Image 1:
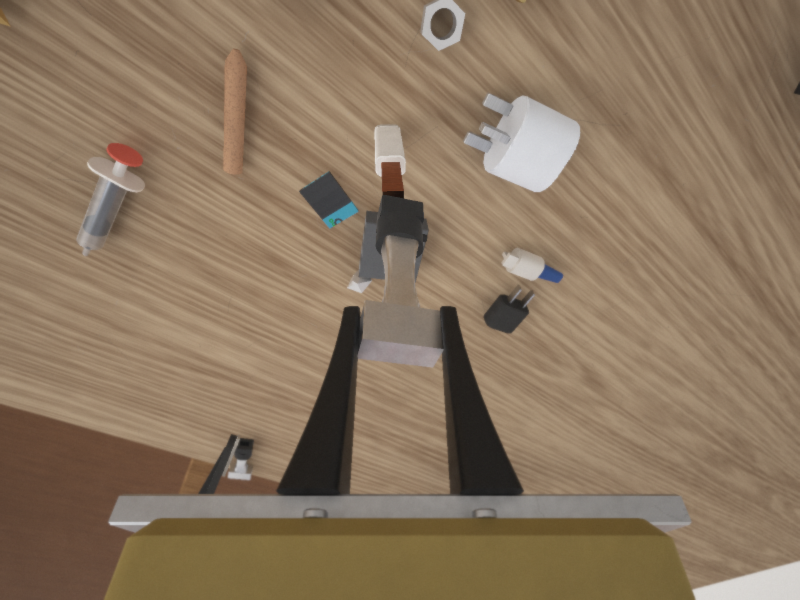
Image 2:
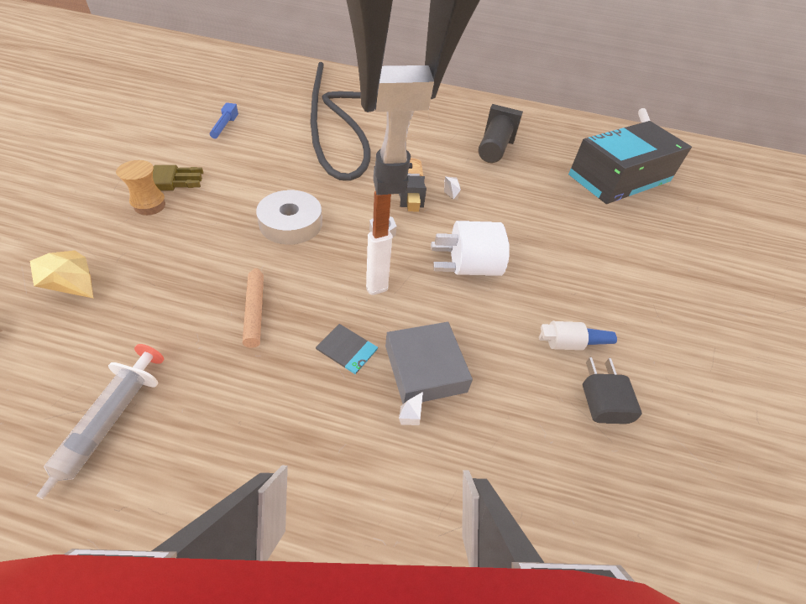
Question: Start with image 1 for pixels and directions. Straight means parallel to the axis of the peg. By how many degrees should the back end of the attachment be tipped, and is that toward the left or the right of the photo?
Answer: 4°, toward the right.
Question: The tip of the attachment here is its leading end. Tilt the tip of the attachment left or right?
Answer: Left
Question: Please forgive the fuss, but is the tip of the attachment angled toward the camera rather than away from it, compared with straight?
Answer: Yes
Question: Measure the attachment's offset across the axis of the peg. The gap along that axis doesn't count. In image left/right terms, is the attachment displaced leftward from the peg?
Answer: No
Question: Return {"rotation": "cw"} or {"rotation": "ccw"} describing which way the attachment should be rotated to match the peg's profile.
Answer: {"rotation": "ccw"}
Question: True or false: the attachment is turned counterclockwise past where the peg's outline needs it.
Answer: False
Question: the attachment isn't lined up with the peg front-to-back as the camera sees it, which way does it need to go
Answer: forward, toward the camera
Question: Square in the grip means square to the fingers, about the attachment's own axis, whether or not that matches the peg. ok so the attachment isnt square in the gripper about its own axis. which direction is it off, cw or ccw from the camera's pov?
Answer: cw
